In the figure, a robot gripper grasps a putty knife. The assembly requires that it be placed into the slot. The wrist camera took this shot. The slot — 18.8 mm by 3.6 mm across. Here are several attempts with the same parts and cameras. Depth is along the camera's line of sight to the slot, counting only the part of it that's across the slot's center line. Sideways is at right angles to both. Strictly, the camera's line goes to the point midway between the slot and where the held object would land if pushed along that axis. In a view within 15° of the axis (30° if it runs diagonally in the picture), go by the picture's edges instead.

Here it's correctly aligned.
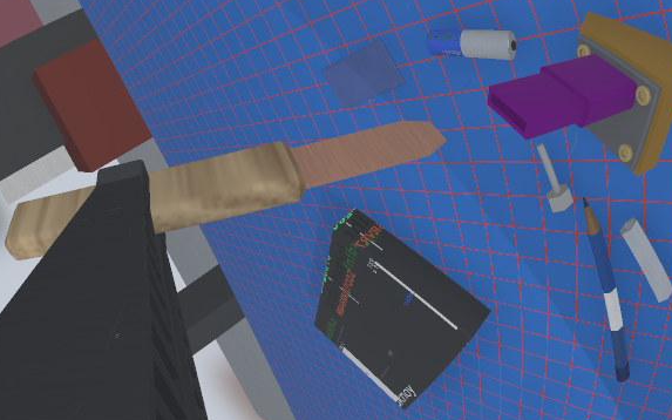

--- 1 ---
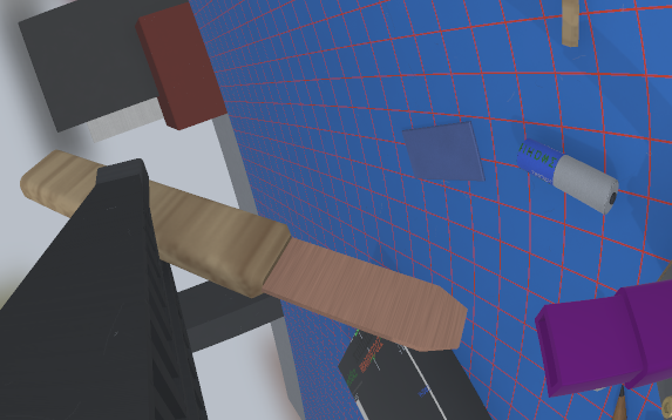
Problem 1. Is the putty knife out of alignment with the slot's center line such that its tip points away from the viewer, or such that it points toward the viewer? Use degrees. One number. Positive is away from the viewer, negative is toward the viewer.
-8
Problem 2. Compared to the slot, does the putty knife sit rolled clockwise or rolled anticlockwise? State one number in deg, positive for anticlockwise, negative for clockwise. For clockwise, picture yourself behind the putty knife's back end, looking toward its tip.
2
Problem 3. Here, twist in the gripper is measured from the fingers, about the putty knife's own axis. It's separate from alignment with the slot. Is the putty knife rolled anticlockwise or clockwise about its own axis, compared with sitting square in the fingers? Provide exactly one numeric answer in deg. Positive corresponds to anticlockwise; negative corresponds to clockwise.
2
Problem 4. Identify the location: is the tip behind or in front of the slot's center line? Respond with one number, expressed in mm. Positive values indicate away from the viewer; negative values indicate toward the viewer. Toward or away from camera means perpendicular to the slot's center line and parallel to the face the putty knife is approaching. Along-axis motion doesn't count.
-11.4
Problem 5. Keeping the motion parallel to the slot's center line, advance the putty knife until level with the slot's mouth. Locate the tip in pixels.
(571, 318)

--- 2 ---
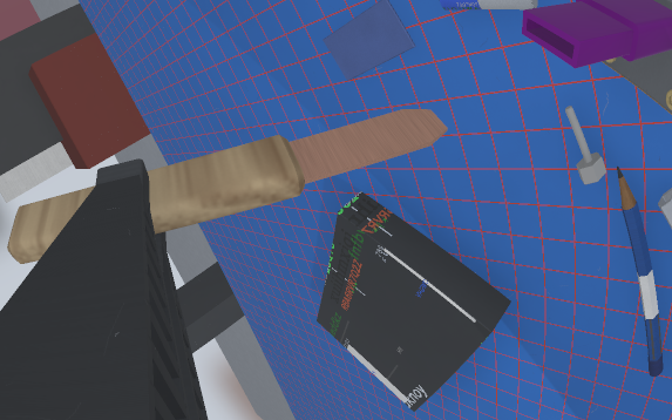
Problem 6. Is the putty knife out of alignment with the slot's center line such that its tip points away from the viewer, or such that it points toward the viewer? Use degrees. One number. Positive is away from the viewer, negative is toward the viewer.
-2
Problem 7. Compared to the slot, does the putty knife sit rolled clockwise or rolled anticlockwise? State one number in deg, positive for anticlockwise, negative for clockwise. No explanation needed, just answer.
-2
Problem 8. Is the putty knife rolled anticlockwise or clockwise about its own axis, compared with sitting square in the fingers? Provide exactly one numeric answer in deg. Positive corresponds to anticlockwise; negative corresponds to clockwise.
-2
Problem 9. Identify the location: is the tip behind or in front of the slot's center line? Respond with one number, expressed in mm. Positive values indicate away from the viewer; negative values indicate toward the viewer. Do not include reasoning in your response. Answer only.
26.8
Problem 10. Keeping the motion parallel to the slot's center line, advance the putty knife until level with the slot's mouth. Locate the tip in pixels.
(507, 101)

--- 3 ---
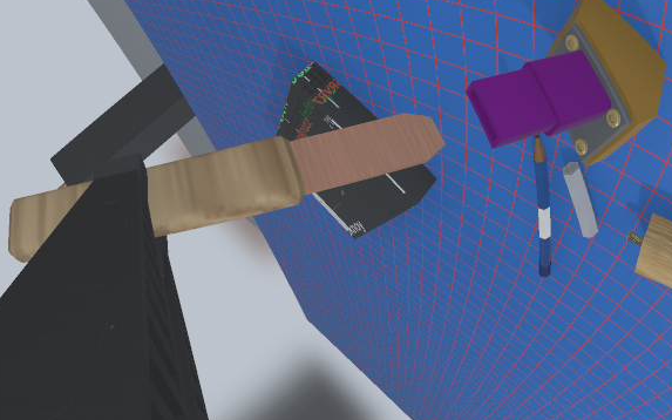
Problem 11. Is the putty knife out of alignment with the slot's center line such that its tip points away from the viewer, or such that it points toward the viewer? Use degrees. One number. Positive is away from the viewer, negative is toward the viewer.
0
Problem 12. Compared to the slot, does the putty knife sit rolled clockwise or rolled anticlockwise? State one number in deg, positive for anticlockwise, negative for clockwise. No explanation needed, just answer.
8
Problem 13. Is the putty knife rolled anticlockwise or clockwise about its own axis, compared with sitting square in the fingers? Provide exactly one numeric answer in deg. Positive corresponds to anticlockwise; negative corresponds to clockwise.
-21
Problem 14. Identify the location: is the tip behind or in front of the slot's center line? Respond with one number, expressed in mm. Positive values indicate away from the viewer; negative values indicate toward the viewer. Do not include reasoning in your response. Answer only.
-10.0
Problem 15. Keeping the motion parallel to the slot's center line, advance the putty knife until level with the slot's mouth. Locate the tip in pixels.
(500, 113)

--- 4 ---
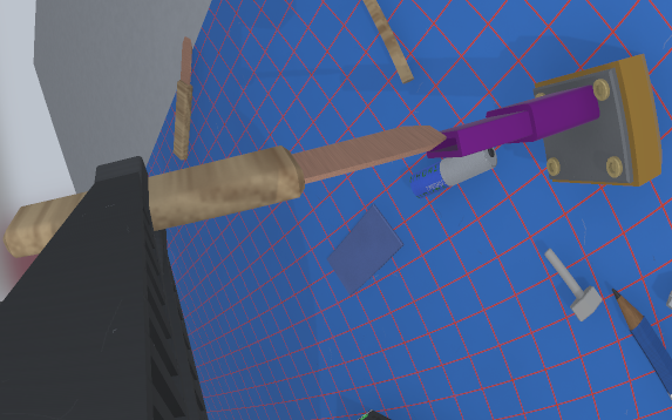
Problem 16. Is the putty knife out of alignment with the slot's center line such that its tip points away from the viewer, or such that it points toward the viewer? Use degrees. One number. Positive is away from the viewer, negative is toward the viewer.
0
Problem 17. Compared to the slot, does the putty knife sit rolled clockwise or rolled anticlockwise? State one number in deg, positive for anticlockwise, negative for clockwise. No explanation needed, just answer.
-24
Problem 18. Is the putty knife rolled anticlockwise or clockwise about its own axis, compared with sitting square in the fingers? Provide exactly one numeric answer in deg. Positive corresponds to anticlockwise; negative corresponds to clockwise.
13
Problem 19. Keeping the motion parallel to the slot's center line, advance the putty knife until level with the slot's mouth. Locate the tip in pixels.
(438, 131)

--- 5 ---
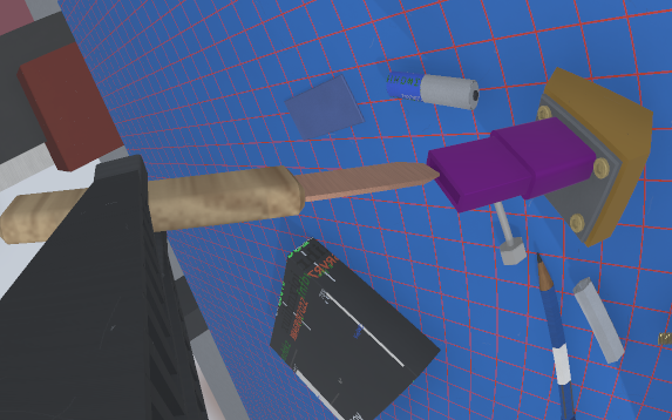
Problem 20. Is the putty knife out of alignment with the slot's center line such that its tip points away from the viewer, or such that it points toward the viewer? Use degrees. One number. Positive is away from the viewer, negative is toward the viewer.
3
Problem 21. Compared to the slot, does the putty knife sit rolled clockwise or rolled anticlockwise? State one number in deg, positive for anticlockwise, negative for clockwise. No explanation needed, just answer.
17
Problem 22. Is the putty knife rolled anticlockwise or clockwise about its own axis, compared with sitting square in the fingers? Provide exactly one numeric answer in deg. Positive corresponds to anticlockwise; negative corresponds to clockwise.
18
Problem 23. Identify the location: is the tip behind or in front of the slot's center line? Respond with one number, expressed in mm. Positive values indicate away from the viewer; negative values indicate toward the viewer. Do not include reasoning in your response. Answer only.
4.1
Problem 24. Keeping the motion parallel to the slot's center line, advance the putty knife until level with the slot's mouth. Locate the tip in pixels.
(435, 168)

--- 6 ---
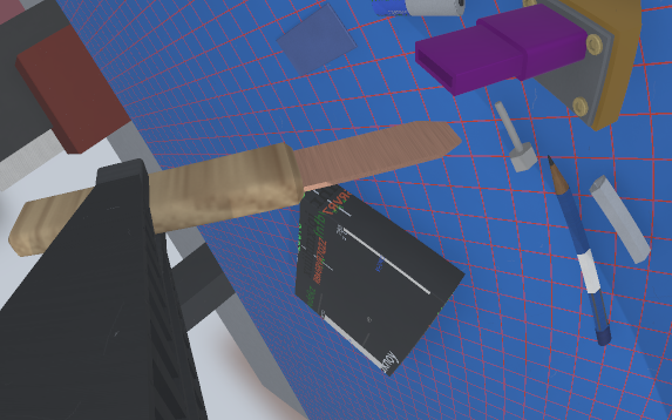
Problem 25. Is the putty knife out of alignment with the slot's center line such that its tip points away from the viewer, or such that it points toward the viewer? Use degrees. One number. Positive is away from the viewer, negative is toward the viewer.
-7
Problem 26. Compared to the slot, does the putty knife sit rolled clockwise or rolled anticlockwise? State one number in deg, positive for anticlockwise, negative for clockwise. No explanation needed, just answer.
7
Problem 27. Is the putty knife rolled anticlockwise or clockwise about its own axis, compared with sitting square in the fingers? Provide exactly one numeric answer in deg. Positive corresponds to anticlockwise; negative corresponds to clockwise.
3
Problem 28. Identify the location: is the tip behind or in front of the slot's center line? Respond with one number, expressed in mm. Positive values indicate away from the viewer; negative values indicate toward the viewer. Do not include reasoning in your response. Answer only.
-11.0
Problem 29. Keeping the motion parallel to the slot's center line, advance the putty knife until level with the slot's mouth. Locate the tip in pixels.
(471, 125)

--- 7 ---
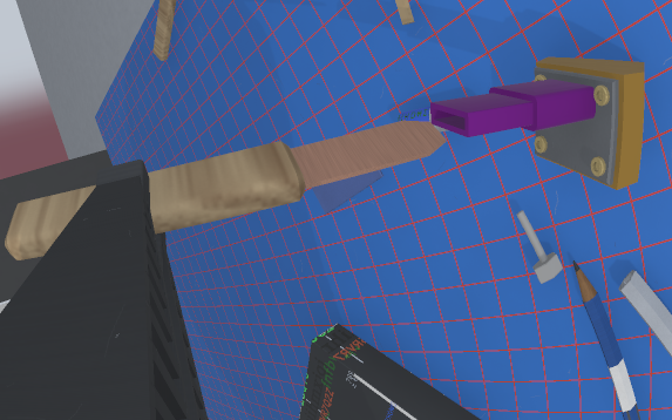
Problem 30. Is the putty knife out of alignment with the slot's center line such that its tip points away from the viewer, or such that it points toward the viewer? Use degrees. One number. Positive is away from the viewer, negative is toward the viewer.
-2
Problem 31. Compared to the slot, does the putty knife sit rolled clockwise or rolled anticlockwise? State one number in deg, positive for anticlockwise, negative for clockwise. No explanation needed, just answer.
-21
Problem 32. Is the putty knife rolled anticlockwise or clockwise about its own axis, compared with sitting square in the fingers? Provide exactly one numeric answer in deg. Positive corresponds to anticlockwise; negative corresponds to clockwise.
0
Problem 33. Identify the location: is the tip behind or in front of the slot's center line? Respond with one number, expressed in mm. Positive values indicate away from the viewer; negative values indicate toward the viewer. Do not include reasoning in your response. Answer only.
-4.9
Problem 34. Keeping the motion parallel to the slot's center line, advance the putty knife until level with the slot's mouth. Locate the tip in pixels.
(458, 127)
